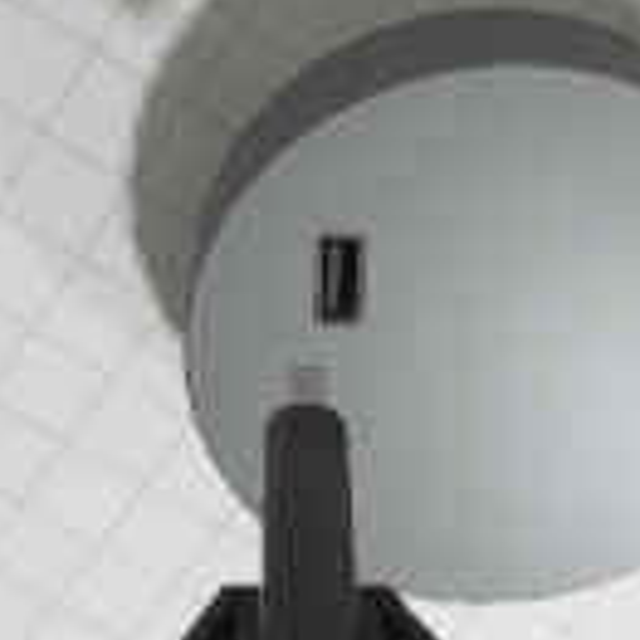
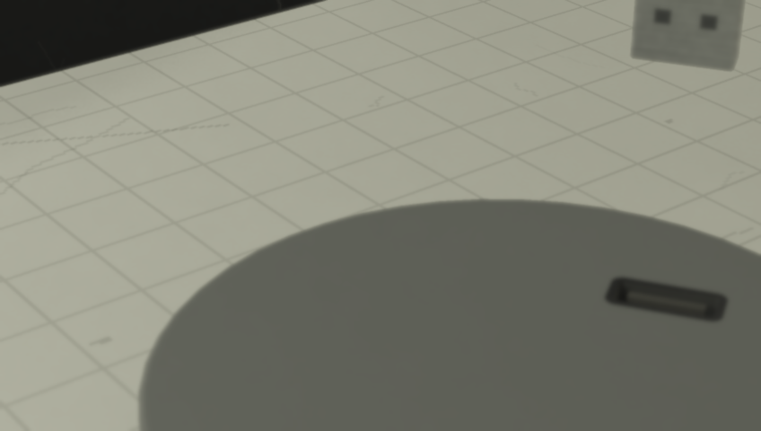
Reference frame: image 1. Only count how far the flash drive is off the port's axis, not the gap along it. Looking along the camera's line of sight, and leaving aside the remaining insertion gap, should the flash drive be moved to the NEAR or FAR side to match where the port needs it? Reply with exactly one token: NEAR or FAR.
NEAR

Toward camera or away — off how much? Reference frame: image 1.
1 mm away from the camera.

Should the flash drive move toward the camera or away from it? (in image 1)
toward

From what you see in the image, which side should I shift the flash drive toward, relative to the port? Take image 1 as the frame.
The right

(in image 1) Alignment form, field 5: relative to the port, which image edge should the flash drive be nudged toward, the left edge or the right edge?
Right edge

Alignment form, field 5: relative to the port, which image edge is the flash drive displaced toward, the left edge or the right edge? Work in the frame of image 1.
Left edge
